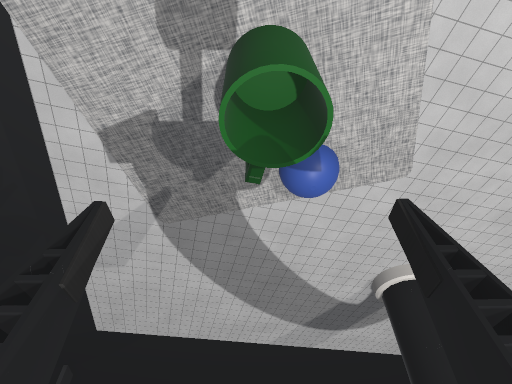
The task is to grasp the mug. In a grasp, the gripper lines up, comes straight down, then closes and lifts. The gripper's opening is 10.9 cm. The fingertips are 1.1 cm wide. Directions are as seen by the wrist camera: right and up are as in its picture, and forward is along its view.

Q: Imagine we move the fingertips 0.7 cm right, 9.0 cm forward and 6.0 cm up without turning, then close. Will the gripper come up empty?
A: No.

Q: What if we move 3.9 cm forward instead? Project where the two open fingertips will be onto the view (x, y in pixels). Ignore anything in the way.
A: (148, 205) and (357, 204)

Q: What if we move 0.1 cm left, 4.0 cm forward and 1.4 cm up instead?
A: (147, 179) and (355, 178)

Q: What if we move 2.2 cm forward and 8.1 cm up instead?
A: (134, 31) and (370, 31)
